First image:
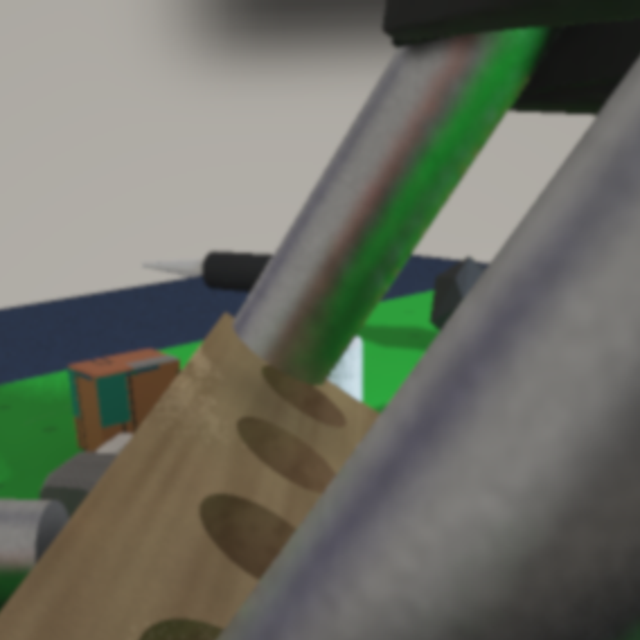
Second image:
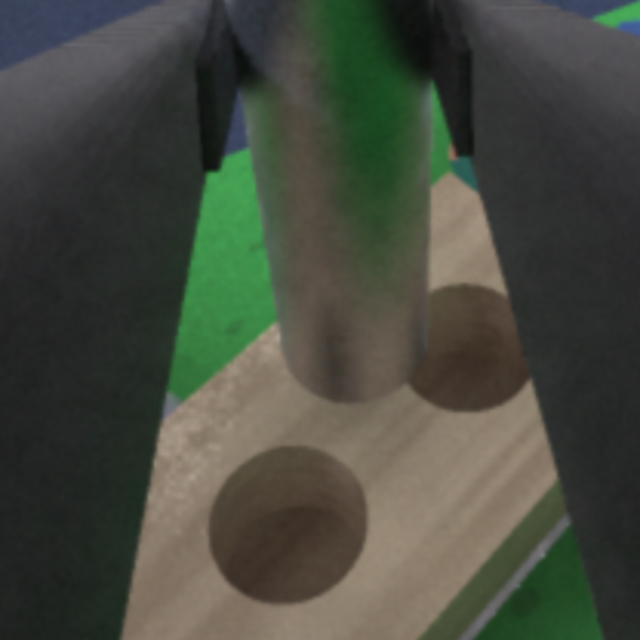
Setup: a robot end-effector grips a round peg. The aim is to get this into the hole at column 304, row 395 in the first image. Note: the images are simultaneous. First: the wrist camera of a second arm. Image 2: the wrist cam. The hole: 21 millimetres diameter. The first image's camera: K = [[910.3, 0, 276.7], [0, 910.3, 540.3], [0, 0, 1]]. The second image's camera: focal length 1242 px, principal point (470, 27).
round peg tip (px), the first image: (279, 351)
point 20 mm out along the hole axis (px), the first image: (359, 314)
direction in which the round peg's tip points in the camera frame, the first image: [-0.52, 0.74, 0.43]
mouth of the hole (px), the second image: (466, 345)
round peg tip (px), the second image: (354, 334)
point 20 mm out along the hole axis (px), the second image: (473, 272)
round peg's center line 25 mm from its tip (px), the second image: (347, 236)
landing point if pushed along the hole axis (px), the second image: (355, 363)
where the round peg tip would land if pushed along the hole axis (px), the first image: (256, 387)

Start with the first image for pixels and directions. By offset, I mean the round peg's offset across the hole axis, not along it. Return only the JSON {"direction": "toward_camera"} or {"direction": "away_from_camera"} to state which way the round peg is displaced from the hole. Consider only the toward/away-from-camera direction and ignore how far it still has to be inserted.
{"direction": "toward_camera"}

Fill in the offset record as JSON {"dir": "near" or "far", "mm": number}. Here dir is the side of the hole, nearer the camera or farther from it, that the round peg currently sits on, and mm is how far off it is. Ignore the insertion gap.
{"dir": "near", "mm": 13.8}

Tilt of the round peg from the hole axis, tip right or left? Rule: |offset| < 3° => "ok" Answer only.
ok

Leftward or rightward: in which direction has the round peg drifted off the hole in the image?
Leftward

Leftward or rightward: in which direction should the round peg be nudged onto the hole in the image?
Rightward

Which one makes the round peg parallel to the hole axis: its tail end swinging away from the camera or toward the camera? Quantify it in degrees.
1° away
